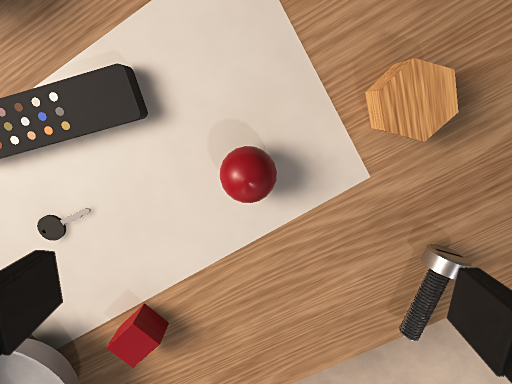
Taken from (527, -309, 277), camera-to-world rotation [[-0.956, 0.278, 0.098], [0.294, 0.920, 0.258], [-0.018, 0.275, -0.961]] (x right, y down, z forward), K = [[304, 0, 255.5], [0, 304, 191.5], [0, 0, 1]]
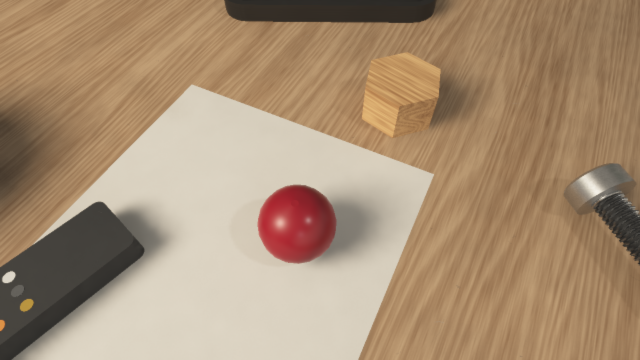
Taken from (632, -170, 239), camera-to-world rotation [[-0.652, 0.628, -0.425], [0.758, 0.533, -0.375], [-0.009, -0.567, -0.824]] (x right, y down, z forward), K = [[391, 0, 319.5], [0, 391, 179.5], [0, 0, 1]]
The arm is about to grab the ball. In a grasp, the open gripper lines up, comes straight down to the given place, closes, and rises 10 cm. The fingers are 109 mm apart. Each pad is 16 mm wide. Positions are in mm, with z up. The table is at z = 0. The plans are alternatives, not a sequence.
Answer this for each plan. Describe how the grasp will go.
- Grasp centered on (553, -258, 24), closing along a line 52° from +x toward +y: It's held firmly, and lifts cleanly.
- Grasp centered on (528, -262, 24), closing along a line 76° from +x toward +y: A finger catches its edge, and pushes it aside.
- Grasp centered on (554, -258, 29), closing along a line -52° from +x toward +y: It's held firmly, and lifts cleanly.
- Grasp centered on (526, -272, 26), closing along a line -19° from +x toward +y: A finger catches its edge, and pushes it aside.
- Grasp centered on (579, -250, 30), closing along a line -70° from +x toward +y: It slips out as the fingers close.
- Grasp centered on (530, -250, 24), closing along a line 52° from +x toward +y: A finger catches its edge, and pushes it aside.
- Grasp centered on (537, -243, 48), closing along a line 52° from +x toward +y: The fingers miss it, and close on air.
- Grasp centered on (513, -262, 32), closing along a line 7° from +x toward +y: A finger hits the ball on the way in.
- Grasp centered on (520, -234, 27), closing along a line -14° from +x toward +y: A finger hits the ball on the way in.
